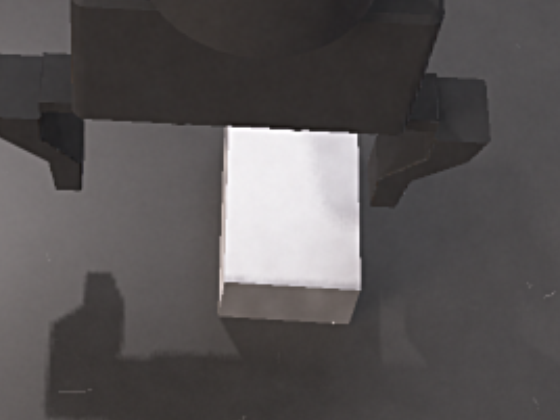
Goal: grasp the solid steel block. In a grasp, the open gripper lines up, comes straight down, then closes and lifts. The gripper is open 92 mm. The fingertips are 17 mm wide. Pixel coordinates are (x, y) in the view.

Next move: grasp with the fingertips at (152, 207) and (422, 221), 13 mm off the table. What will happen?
It's held firmly, and lifts cleanly.
